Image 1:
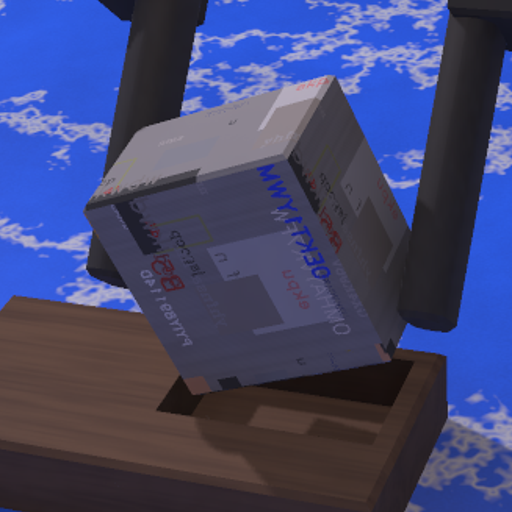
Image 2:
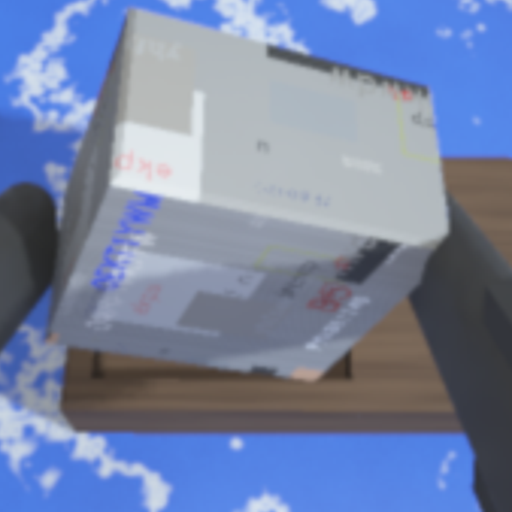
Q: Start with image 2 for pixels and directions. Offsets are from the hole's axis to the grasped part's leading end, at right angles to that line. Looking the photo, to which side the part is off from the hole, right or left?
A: Left

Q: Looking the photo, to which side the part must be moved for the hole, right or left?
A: Right

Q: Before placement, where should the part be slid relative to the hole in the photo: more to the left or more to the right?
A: It should be slid more to the right.

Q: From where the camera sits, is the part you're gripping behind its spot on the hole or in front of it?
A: In front

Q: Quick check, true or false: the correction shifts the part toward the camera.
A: False

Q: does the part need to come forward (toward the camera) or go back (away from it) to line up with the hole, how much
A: back, 1.1 mm

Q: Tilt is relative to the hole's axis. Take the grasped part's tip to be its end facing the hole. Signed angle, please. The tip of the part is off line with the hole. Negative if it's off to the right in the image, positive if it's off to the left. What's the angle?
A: 21°

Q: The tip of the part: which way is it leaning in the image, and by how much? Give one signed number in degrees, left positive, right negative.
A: 21°
